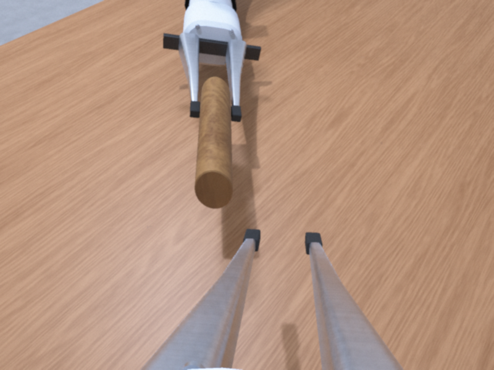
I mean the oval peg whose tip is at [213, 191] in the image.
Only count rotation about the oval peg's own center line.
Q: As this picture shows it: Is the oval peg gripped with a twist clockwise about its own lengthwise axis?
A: no

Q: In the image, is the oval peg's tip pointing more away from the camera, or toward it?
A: toward

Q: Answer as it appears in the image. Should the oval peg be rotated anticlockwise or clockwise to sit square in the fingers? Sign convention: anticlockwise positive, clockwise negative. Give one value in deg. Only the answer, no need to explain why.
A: -11.4
